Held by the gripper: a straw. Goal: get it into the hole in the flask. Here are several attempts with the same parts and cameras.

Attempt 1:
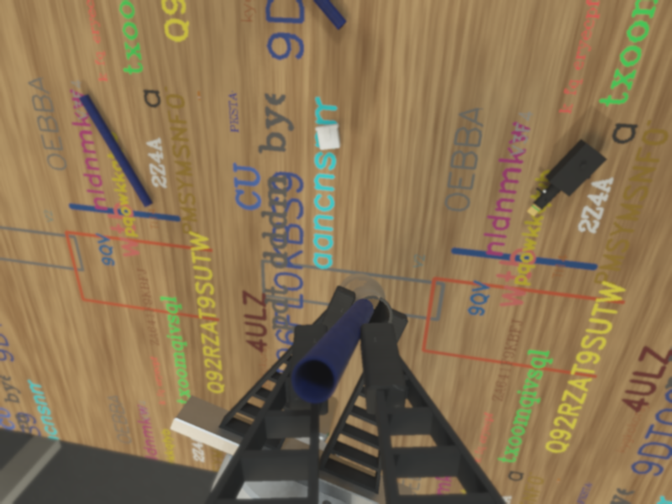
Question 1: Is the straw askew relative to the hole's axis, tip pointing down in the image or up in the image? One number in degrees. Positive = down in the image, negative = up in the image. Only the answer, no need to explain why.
0
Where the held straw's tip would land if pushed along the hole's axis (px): (362, 308)
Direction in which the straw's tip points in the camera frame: [0.14, 0.00, 0.99]

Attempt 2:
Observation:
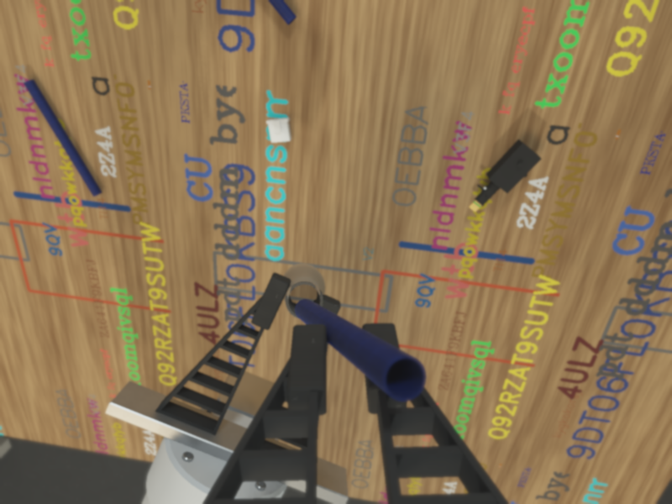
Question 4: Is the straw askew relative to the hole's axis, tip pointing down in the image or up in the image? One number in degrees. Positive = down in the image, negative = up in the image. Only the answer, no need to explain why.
0
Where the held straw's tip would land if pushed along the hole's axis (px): (304, 305)
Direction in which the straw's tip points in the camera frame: [-0.24, 0.00, 0.97]

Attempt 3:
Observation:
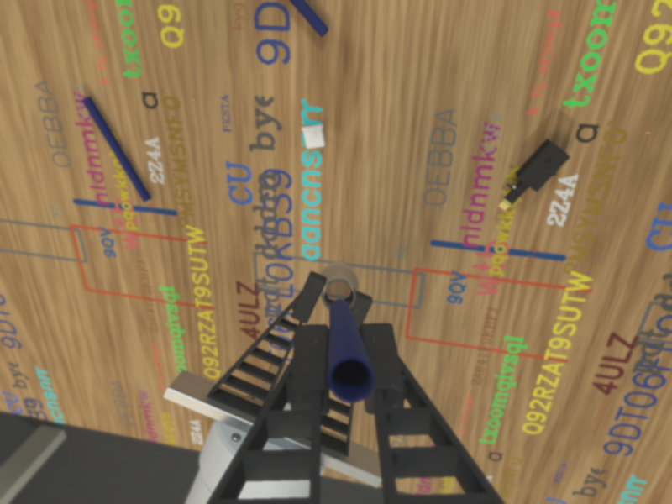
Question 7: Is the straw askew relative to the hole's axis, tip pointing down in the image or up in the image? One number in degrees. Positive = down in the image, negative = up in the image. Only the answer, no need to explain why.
1
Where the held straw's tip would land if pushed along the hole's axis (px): (339, 300)
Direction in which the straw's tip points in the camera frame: [-0.01, 0.00, 1.00]
